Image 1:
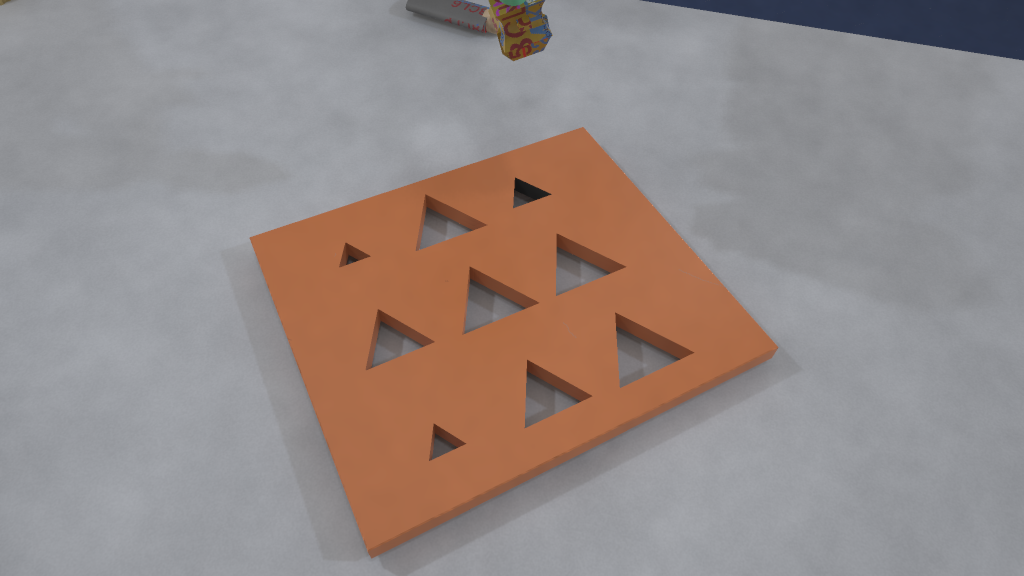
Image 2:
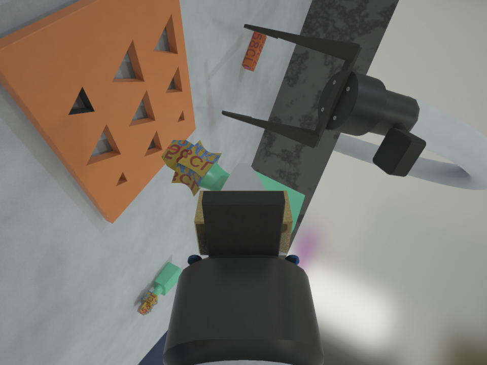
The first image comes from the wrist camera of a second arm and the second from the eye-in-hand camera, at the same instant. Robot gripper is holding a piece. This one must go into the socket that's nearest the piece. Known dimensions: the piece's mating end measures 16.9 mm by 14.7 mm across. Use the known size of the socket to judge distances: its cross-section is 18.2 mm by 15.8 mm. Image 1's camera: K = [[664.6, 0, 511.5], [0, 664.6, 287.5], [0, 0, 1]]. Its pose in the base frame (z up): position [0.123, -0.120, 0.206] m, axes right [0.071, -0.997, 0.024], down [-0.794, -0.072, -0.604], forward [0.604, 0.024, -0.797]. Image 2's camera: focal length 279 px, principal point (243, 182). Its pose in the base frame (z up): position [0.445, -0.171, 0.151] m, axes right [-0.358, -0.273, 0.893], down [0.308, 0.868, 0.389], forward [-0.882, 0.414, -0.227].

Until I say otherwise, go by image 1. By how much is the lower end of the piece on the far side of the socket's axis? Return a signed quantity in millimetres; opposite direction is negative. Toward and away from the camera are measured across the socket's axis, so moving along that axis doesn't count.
3.8
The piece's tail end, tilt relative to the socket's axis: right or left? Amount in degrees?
13° left
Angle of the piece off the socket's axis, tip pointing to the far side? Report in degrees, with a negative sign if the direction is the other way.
8
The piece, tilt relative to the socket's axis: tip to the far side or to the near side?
far side
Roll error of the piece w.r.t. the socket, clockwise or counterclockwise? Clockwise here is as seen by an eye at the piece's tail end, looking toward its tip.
clockwise
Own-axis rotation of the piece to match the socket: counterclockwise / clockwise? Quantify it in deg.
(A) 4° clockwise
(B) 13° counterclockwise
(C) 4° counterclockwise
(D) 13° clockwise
B
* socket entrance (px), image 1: (526, 193)
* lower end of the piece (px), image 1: (526, 50)
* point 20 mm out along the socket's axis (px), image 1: (528, 156)
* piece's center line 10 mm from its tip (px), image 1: (520, 26)
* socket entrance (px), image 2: (82, 104)
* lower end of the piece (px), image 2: (167, 150)
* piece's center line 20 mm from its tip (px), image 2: (200, 169)
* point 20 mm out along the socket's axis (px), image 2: (108, 115)
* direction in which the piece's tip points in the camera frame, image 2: [-0.85, -0.52, 0.00]
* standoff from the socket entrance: 63.8 mm
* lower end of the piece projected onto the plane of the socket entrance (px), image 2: (76, 110)
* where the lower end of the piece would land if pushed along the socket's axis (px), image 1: (519, 186)
